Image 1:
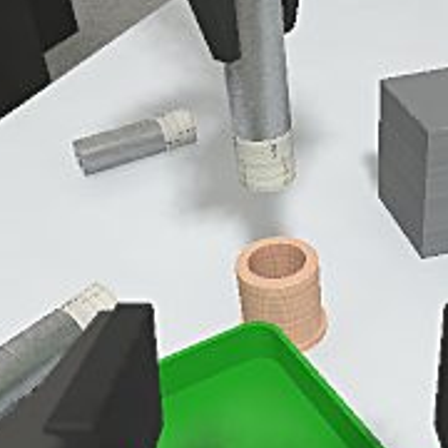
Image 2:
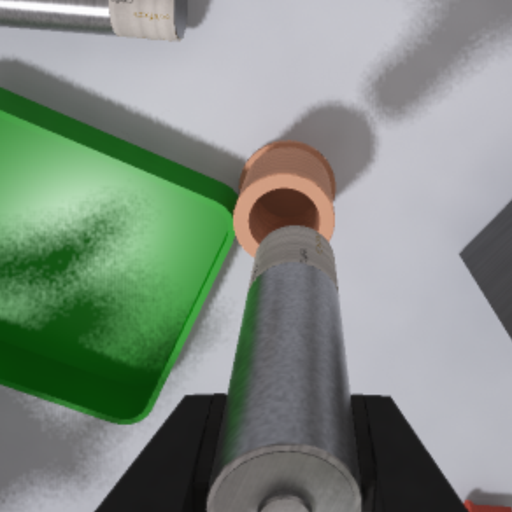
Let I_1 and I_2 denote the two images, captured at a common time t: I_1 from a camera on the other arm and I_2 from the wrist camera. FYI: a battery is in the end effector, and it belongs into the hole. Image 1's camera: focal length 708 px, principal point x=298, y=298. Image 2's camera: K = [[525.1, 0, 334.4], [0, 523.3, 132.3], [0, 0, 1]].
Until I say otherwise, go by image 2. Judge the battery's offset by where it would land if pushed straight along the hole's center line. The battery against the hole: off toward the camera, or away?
toward the camera
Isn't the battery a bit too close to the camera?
Yes
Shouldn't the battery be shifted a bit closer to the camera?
No
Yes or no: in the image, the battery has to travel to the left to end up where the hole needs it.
Yes
